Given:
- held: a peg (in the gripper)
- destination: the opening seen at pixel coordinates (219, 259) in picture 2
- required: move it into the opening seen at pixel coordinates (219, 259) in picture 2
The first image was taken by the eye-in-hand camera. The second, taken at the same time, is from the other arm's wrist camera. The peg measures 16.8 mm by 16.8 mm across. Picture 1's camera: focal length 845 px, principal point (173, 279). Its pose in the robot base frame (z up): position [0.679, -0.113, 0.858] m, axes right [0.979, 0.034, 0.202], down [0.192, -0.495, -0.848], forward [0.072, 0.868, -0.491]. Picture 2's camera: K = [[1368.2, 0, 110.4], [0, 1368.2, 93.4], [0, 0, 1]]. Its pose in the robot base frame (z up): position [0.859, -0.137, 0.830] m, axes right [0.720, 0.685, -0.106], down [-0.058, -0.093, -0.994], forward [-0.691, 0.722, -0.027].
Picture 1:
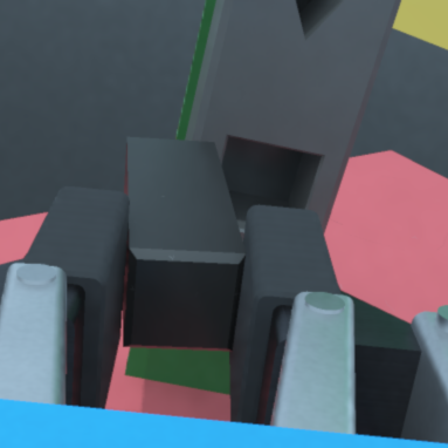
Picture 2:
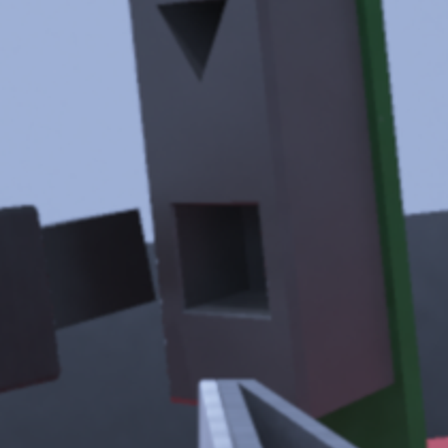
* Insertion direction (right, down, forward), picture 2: [0.69, -0.09, 0.72]
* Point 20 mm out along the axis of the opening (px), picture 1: (269, 234)
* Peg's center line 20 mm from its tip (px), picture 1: (172, 221)
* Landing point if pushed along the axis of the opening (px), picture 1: (168, 168)
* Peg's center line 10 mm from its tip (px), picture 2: (80, 266)
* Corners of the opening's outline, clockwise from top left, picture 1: (228, 137), (322, 157), (295, 240), (207, 222)
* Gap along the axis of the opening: 5 mm
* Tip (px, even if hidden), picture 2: (116, 258)

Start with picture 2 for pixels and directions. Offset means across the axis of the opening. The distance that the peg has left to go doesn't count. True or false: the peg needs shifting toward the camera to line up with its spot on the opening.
True

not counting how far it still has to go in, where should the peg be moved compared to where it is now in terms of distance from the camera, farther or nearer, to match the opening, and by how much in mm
nearer, 19 mm
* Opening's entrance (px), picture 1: (263, 190)
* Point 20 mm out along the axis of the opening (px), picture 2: (142, 281)
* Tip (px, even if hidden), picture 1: (167, 178)
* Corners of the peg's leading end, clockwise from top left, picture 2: (79, 224), (139, 213), (154, 293), (93, 301)
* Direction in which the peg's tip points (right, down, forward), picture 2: [0.62, -0.06, 0.78]

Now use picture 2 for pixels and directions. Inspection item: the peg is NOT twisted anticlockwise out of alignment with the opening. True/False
False

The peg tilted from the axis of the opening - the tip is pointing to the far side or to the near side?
Far side

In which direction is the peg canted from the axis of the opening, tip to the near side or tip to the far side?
Far side

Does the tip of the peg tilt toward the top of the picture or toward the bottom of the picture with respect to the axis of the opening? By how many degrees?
1° down
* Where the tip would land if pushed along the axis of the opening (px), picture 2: (135, 253)
